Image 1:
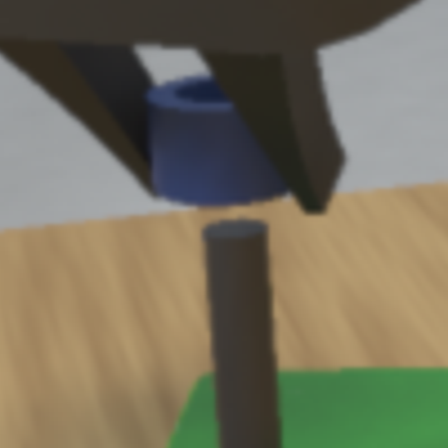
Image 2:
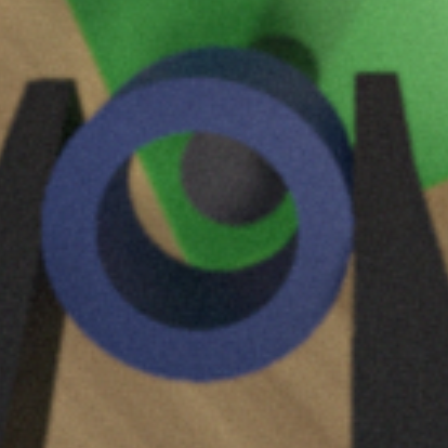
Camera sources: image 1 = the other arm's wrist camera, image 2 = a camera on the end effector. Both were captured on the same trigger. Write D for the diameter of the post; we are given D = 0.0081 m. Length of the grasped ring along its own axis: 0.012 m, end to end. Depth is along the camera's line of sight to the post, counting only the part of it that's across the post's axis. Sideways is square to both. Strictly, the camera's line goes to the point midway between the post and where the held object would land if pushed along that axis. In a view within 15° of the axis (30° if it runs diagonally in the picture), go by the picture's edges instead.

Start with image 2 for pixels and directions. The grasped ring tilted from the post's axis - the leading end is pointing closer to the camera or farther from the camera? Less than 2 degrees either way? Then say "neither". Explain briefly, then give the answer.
If it were straight, the grasped ring would be seen about 16° from end-on
It's seen about 16° from end-on
Its tail end leans 16 - 16 = 0°
Final answer: neither

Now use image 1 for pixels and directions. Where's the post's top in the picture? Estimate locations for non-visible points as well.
(234, 227)

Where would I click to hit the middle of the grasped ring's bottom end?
(230, 186)

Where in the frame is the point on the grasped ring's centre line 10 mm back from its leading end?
(225, 106)

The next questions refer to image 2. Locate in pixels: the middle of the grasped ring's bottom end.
(220, 181)

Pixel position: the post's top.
(236, 171)

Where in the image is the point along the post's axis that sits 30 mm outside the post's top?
(174, 313)

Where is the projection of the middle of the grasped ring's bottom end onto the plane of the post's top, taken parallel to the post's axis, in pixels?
(228, 163)

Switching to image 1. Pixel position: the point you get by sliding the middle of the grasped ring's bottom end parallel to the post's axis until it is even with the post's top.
(233, 226)
